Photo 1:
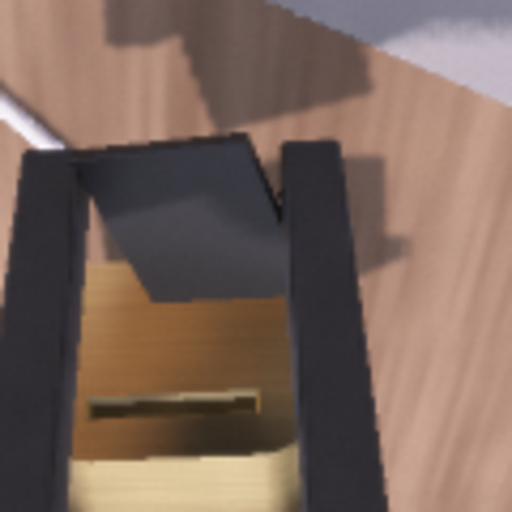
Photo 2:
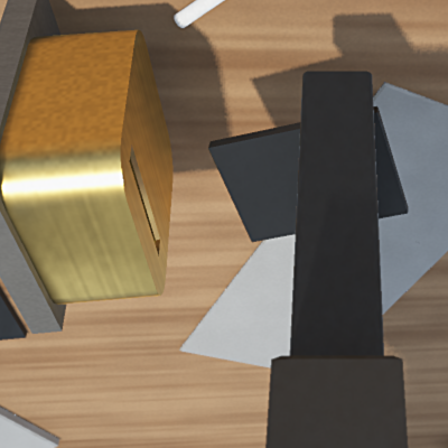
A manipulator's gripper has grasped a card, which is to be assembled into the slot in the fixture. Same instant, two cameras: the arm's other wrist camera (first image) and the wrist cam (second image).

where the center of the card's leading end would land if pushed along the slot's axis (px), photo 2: [159, 199]
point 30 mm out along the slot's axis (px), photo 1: [153, 263]
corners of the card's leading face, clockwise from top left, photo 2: [209, 141], [252, 235], [251, 242], [207, 148]
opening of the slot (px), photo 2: [146, 203]
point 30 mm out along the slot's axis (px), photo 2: [317, 189]
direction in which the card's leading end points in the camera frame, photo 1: [0.32, 0.66, 0.68]
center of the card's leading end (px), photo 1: [230, 294]

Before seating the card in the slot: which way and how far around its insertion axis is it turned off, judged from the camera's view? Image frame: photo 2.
clockwise 11°

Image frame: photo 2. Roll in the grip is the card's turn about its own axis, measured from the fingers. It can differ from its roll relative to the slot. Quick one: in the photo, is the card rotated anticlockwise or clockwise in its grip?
It's rotated clockwise in its grip.

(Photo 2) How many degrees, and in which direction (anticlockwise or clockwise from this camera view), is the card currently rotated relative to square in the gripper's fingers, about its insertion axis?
11°, clockwise

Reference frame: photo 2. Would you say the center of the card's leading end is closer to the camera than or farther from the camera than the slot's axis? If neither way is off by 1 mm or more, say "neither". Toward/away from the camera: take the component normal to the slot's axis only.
farther

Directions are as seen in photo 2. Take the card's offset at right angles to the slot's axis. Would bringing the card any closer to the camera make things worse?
No
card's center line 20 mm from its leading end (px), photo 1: [186, 206]
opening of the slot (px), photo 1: [172, 404]
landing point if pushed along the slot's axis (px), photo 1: [235, 354]

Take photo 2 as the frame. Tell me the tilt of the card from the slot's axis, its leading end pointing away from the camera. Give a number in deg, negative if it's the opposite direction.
14

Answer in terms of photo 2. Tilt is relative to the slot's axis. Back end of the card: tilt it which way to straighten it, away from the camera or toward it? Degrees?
Away from the camera, 14°
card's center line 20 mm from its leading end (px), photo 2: [331, 174]
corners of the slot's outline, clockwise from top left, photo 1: [89, 401], [255, 394], [256, 408], [88, 415]
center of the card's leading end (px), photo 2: [231, 193]

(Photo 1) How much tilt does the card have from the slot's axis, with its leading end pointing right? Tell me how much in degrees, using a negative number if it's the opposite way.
15
